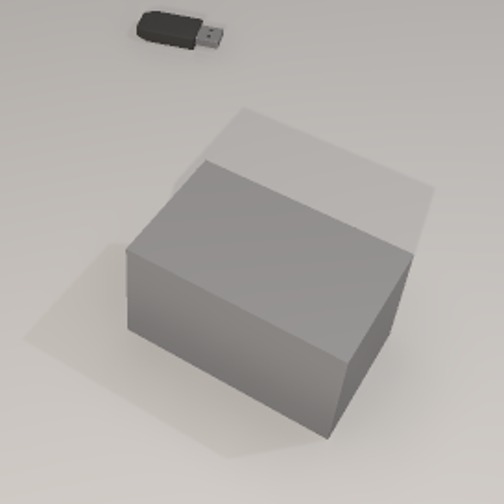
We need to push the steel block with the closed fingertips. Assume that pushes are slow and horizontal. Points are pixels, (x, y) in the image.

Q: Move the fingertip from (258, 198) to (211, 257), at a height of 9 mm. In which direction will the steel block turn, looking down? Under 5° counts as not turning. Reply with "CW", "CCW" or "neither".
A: CCW
